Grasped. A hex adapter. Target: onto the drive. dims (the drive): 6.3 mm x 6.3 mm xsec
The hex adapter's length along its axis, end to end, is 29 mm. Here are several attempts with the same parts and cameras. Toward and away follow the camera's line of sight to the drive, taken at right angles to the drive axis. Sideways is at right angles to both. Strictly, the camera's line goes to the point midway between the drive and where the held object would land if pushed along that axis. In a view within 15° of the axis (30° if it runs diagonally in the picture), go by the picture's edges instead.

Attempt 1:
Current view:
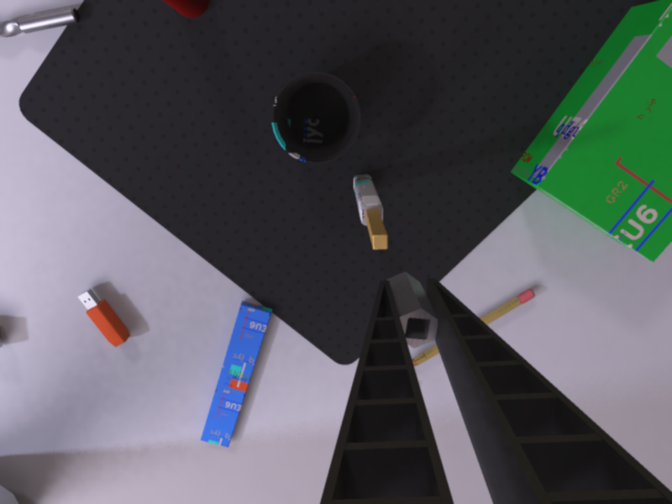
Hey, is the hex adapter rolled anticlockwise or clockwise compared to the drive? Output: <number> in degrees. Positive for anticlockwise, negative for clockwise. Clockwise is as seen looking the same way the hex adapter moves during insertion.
-9

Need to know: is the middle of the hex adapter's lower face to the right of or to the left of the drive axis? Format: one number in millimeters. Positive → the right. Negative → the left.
+2.4

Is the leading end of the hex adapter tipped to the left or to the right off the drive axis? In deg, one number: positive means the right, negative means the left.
-1
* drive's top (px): (380, 242)
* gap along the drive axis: 42.1 mm

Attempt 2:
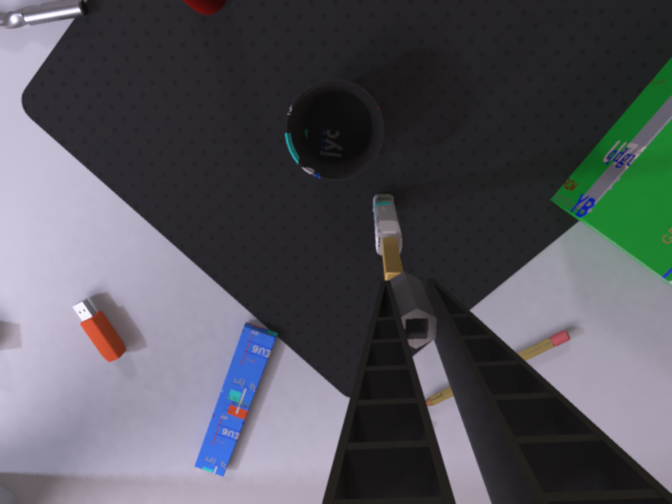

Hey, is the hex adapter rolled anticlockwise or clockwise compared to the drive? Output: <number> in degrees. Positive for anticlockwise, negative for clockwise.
+1

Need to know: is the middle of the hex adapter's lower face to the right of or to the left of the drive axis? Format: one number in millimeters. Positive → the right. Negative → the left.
+2.7

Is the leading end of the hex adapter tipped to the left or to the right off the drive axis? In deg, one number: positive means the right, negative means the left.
-3
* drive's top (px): (394, 281)
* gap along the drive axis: 8.2 mm

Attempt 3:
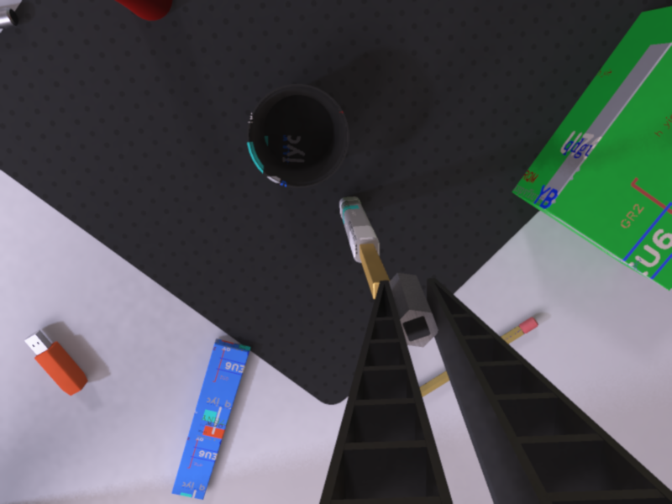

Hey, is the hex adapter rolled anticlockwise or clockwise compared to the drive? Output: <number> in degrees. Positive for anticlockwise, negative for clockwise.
+19

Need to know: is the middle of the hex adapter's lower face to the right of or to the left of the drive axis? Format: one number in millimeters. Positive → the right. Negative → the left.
+7.1

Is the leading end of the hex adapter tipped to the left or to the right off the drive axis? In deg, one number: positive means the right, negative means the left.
+4
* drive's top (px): (382, 291)
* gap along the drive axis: 4.0 mm

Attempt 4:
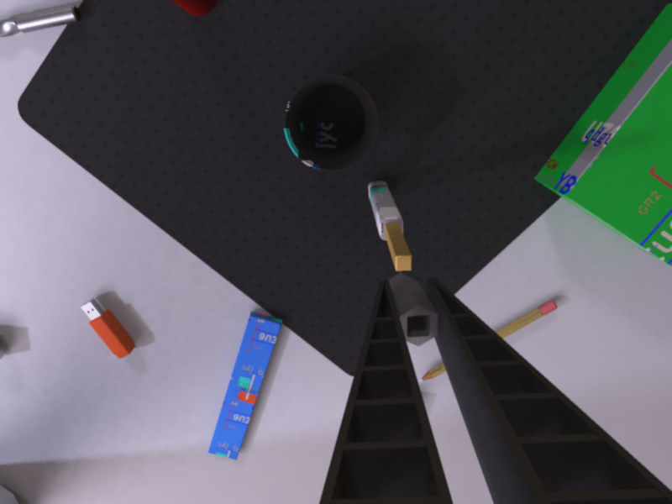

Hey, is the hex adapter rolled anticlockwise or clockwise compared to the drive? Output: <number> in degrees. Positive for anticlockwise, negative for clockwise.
0

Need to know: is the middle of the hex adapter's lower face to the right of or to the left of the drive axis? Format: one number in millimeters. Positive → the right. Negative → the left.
-4.2

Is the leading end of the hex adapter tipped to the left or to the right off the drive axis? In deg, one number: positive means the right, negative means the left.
-4
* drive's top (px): (403, 263)
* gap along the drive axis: 25.2 mm

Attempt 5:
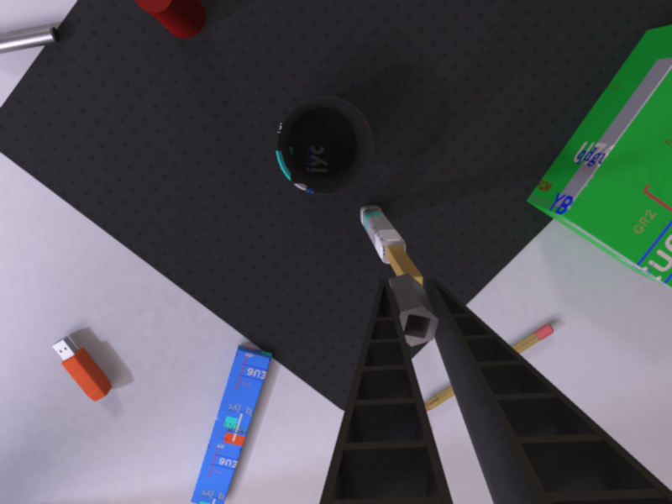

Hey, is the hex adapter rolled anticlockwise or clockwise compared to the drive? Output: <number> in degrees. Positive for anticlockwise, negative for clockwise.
-15

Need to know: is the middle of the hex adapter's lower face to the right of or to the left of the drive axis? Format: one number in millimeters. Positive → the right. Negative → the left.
-4.5

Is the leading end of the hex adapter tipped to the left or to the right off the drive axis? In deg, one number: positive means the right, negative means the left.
+3
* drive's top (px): (414, 285)
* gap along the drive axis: 12.0 mm

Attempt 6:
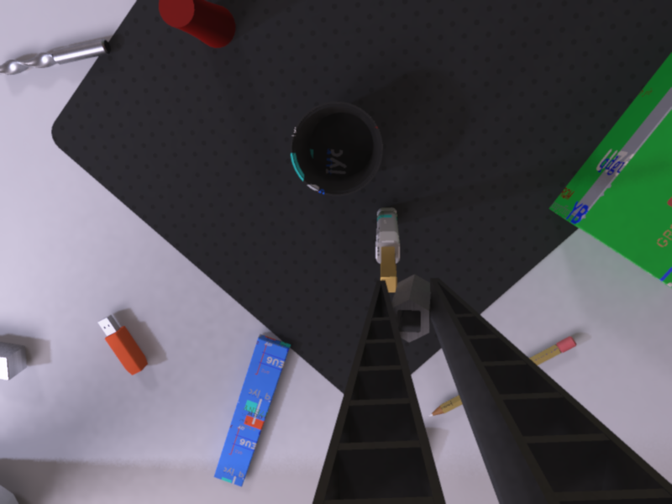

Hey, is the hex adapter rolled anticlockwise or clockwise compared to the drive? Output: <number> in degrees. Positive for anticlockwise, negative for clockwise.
0

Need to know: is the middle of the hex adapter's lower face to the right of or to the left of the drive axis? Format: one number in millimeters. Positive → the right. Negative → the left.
+9.2

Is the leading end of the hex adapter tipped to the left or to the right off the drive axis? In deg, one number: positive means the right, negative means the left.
+6
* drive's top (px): (388, 285)
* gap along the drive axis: 19.7 mm

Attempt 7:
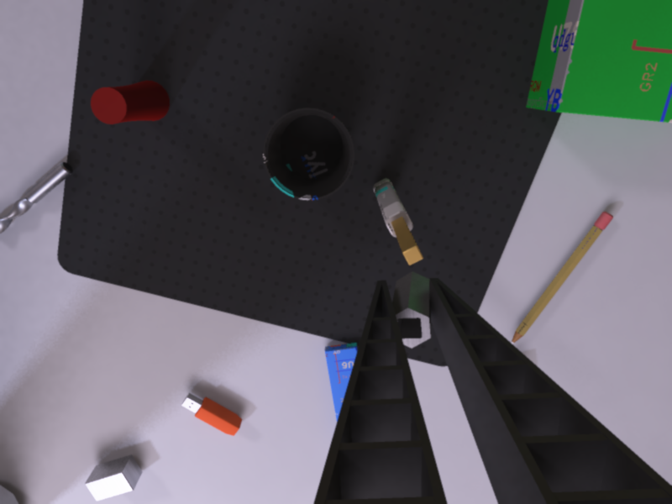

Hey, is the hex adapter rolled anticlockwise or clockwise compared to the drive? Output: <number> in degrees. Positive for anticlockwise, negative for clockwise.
-22

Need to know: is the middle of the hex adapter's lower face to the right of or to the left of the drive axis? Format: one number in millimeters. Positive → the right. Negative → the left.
-4.3

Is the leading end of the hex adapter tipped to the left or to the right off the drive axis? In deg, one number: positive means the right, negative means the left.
+10
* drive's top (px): (413, 255)
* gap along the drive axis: 28.1 mm
